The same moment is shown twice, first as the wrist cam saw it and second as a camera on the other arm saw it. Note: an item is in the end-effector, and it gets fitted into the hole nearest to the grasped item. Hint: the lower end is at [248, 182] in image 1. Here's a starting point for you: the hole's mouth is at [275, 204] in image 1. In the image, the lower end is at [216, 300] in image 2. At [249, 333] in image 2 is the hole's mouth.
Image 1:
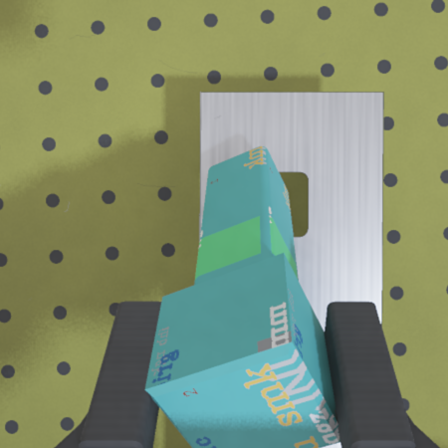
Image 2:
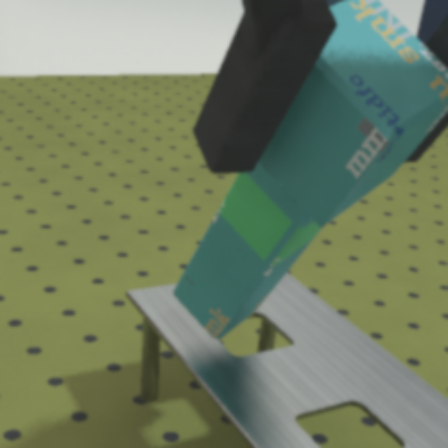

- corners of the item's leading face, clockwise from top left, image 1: [205, 168], [265, 143], [290, 196], [233, 218]
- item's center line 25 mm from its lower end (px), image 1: [248, 238]
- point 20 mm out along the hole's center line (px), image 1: [279, 200]
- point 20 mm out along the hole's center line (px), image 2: [258, 258]
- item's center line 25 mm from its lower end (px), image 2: [256, 240]
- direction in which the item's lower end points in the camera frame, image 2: [-0.36, 0.41, 0.84]
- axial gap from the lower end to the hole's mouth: 7.8 mm
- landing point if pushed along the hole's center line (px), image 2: [213, 328]
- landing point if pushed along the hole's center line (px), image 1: [248, 185]
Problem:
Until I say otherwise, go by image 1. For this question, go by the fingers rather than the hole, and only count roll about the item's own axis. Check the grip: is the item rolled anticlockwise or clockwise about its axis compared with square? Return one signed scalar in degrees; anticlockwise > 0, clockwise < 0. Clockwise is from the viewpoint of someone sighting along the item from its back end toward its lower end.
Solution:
24
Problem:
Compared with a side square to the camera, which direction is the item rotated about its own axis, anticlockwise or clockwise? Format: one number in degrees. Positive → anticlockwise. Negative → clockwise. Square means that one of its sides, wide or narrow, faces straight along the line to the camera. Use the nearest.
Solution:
24
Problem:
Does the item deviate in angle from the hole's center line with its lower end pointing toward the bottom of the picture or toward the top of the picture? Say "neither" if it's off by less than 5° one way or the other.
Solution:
up
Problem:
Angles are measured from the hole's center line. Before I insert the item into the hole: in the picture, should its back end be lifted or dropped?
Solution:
Lifted
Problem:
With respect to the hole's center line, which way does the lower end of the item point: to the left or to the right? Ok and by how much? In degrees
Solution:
0°
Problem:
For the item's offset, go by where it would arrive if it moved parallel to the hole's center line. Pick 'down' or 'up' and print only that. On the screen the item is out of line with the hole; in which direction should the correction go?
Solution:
down
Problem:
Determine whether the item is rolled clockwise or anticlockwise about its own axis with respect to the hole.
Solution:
anticlockwise
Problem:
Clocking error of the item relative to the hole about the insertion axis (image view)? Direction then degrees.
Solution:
CCW 24 deg
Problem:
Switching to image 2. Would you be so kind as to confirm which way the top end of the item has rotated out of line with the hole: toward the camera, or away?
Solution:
Toward
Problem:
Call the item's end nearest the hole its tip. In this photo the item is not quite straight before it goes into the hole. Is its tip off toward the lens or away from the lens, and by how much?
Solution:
Away from the lens, 29°
